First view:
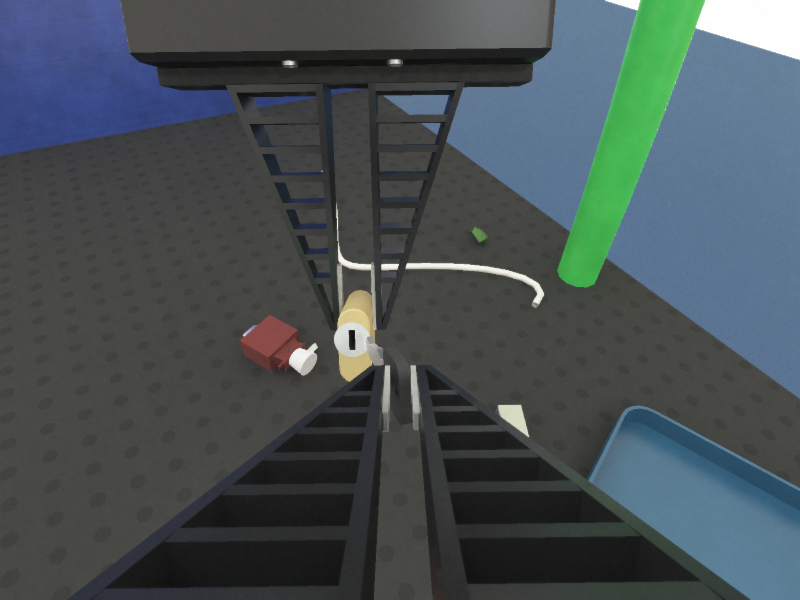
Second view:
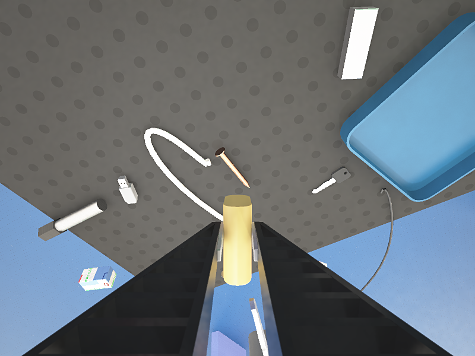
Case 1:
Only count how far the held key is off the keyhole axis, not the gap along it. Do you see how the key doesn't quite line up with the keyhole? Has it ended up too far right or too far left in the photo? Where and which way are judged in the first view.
It's ended up too far right.
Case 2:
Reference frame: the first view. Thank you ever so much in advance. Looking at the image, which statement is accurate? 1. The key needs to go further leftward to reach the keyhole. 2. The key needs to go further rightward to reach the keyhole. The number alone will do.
1
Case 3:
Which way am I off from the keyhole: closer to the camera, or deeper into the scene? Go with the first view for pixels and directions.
Closer to the camera.
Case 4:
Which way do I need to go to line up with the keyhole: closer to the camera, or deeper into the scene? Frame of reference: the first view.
Deeper into the scene.
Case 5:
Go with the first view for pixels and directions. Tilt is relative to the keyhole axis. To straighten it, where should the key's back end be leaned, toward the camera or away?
It should be leaned away from the camera.
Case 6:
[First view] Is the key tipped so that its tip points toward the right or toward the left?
Its tip points toward the left.
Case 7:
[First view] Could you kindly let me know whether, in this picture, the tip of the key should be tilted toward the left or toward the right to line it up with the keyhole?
The tip should be tilted toward the right.
